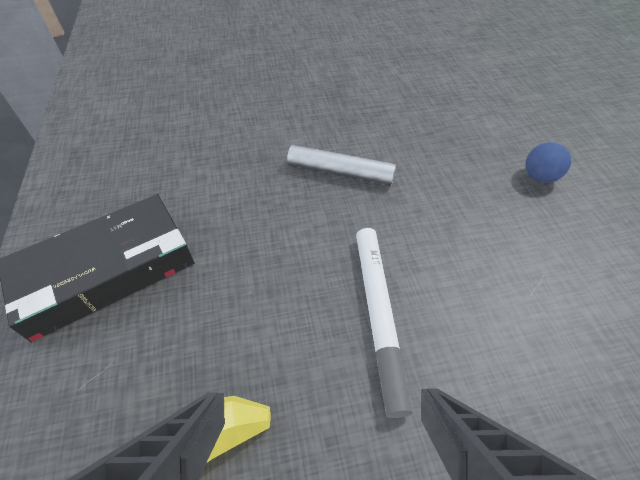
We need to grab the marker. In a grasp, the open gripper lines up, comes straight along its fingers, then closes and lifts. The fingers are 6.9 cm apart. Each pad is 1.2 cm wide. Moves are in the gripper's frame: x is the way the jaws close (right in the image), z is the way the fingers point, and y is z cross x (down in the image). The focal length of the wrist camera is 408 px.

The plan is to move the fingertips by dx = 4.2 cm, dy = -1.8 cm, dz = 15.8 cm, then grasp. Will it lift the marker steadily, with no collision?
Yes.
